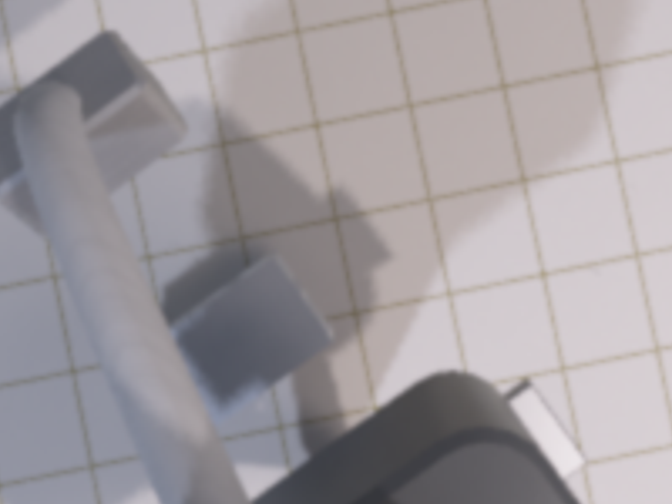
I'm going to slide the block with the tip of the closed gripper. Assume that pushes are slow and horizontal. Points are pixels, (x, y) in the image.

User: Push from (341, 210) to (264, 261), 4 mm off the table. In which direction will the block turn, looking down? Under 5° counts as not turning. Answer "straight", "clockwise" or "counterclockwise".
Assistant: counterclockwise
